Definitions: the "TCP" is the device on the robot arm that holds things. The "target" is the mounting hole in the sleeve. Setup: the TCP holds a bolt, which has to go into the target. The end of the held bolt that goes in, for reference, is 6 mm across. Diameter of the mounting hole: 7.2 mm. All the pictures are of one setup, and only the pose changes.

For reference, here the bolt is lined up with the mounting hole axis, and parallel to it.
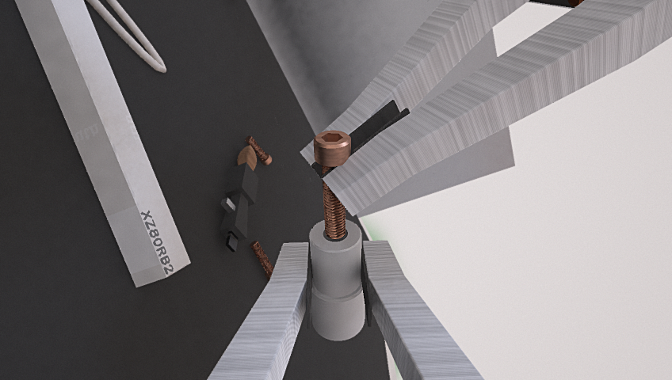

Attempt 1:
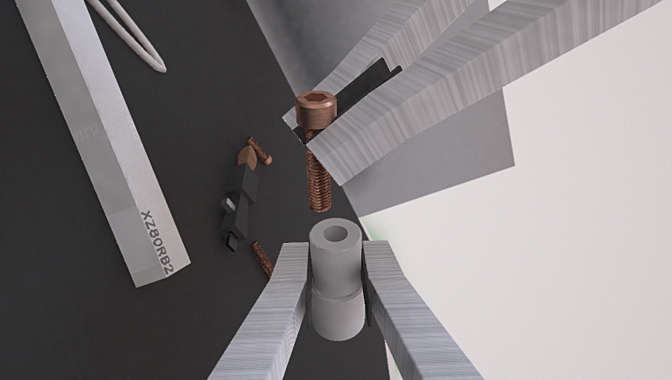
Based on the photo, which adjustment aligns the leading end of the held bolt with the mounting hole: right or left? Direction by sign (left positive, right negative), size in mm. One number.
-3.9

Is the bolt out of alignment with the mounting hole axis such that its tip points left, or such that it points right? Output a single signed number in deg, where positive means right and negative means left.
-1

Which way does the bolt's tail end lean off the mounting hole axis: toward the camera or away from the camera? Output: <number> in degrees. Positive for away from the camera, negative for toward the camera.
-2

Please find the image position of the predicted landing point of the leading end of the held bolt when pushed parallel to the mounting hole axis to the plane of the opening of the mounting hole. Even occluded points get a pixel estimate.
(322, 237)

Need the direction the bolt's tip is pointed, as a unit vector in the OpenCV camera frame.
[0.01, 0.81, 0.59]

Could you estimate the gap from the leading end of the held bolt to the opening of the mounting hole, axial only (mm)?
11.4

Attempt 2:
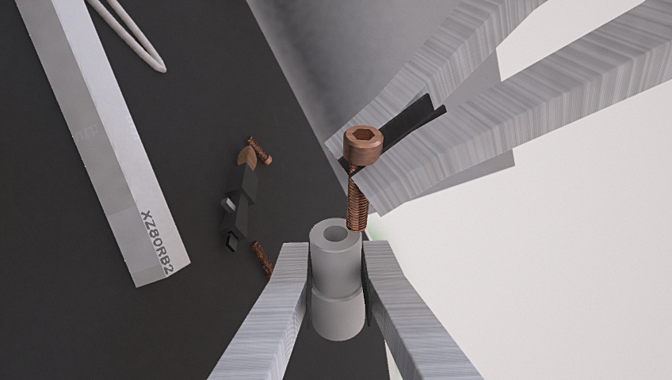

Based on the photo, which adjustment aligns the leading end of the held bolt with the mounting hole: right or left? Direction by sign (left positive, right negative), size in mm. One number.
6.0

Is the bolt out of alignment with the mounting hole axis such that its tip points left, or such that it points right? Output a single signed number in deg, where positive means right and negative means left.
-3

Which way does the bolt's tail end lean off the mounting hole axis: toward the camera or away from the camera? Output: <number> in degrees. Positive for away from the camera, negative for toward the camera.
-8

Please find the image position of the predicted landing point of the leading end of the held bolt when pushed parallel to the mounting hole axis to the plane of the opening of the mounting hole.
(356, 233)

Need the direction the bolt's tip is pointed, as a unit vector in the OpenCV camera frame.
[-0.02, 0.75, 0.66]

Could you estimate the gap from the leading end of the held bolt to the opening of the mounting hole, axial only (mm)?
3.2

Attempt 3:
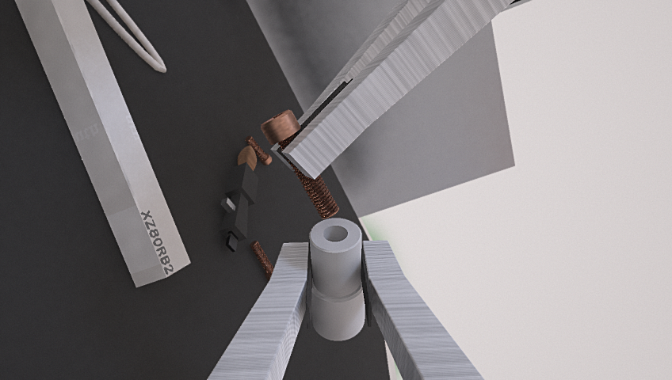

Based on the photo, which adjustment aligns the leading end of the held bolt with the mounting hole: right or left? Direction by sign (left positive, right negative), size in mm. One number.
-1.3

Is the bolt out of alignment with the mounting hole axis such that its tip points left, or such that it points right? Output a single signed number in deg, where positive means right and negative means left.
26

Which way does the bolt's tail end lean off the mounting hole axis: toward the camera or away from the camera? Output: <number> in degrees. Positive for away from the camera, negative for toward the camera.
15

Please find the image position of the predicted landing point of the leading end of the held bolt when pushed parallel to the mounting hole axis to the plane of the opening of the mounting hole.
(330, 230)

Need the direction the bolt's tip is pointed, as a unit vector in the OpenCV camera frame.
[0.47, 0.83, 0.30]

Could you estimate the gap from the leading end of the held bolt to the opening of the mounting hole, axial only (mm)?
6.2
